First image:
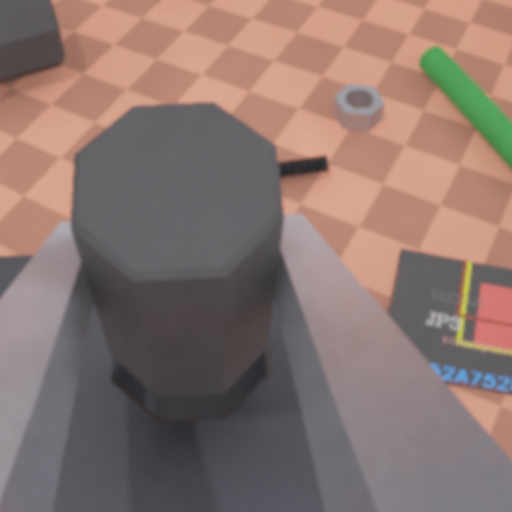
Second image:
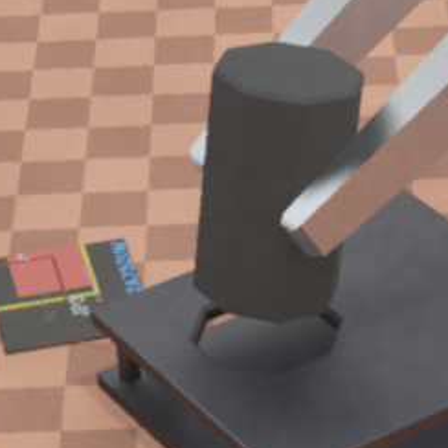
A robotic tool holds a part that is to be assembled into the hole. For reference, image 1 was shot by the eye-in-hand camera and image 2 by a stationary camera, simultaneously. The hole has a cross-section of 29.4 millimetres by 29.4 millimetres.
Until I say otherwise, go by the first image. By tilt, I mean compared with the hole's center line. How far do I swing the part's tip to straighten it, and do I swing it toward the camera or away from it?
10°, toward the camera
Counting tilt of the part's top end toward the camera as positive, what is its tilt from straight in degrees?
10°
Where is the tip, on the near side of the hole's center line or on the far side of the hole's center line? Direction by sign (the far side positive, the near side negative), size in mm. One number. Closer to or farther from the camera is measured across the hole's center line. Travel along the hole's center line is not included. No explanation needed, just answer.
-0.1
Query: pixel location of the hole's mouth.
[190, 351]
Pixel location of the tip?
[188, 324]
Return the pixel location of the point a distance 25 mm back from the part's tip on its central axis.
[182, 264]
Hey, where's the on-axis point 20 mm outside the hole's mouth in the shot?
[185, 294]
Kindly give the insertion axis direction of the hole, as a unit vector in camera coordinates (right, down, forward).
[0.07, 0.75, 0.66]
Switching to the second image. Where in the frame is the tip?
[265, 289]
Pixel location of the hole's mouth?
[266, 328]
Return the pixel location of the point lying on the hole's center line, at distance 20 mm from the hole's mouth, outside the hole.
[263, 250]
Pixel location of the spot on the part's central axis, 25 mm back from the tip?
[276, 182]
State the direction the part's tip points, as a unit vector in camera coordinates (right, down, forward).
[-0.11, 0.84, 0.54]
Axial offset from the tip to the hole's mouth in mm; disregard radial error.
10.0 mm
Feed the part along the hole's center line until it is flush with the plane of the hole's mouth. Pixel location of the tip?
[266, 328]
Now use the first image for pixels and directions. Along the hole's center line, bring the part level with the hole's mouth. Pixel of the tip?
[190, 351]
